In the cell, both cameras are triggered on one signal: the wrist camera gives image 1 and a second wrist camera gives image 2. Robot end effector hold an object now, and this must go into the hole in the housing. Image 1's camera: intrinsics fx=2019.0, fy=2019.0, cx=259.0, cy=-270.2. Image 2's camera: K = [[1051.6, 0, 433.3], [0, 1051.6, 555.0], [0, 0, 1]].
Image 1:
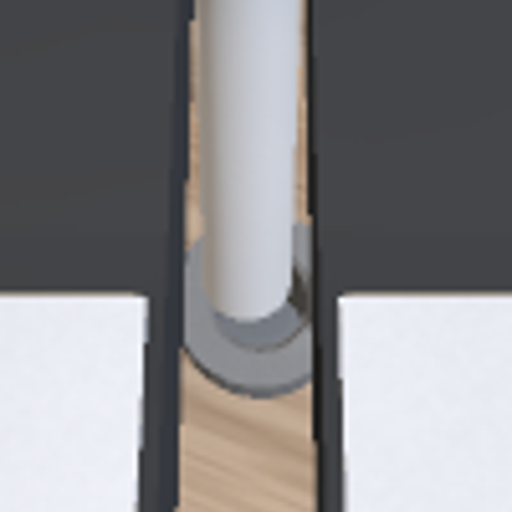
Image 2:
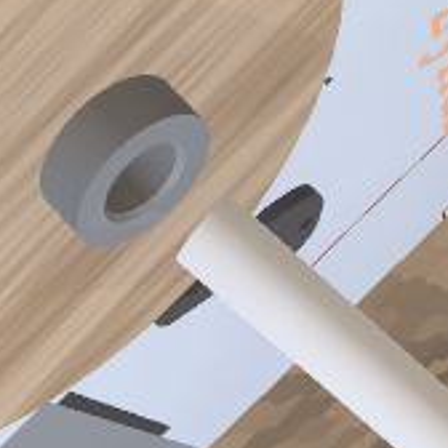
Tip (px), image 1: [246, 279]
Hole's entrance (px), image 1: [260, 297]
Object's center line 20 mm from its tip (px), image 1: [247, 162]
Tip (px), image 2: [203, 228]
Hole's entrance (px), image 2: [145, 183]
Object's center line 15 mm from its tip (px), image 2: [317, 327]
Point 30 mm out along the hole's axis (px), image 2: [346, 395]
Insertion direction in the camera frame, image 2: [-0.69, -0.73, 0.03]
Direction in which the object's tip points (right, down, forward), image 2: [-0.75, -0.62, -0.23]
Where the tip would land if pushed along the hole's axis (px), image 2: [151, 173]
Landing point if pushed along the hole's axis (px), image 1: [247, 299]
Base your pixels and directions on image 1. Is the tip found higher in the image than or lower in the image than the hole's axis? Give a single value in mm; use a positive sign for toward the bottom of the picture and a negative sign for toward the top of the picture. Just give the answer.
0
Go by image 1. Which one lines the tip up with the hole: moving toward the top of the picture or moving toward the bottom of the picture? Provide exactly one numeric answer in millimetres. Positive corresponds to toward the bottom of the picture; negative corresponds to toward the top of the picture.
0
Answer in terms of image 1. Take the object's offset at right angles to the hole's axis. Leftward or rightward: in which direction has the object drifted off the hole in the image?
Leftward
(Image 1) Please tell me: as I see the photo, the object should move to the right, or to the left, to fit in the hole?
To the right
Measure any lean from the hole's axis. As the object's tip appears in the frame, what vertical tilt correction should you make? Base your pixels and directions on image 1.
Tip tilted up
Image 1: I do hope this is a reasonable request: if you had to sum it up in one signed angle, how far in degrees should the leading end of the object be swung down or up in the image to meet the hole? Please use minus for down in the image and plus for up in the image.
+16°
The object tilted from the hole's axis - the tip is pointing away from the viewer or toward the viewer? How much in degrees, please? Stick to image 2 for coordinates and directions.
15° toward
